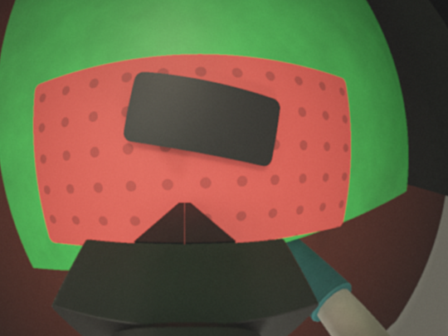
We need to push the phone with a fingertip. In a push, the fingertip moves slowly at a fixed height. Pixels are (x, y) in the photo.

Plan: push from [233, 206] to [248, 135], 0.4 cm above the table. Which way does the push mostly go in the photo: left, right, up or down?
up

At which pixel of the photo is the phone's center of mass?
[204, 116]

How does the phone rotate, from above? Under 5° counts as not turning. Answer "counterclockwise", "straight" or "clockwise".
counterclockwise
